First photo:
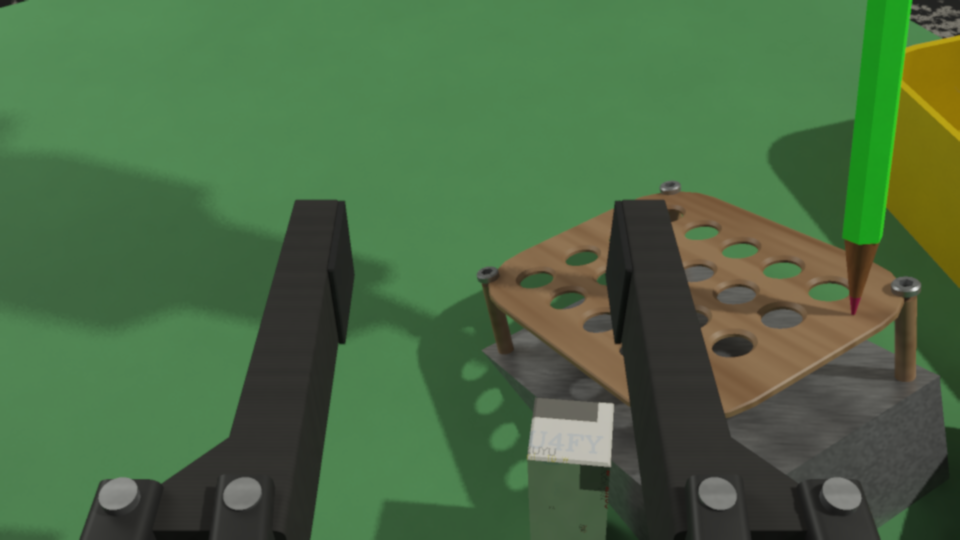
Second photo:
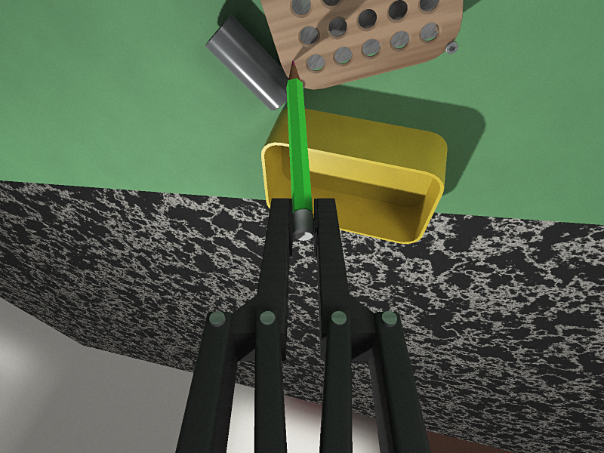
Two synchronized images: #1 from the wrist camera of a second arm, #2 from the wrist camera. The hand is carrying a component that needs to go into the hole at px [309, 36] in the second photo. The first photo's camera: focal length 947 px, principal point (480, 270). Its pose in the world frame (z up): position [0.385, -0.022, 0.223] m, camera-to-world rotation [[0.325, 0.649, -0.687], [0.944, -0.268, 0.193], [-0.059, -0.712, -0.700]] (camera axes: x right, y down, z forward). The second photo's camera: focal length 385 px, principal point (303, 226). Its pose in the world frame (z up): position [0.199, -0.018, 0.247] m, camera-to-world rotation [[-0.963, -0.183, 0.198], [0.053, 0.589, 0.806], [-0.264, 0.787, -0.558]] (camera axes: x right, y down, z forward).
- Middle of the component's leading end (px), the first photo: (853, 314)
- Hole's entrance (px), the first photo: (781, 314)
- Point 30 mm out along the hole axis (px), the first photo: (774, 206)
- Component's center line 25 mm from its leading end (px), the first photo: (864, 217)
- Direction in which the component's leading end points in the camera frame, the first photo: [0.07, 0.90, 0.43]
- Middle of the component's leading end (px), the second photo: (293, 61)
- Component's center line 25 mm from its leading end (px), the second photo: (294, 91)
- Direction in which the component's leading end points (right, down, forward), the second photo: [-0.05, -0.86, 0.51]
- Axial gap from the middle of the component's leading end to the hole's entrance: 0.2 mm
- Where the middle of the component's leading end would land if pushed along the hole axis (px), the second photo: (293, 61)
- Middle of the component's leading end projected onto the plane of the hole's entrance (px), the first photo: (853, 315)
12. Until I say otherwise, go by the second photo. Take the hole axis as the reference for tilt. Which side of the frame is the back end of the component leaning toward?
Right
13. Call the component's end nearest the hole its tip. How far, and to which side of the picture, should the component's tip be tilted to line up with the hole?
2° to the right
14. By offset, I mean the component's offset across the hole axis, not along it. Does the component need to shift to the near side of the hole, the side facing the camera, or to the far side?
near
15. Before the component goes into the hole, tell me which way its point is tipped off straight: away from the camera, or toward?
Toward
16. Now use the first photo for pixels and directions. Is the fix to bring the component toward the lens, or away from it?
Away from the lens, 1.0 mm.
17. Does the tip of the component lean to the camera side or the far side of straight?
It leans to the camera side, by 6°.
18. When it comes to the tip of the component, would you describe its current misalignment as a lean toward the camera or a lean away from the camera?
Toward
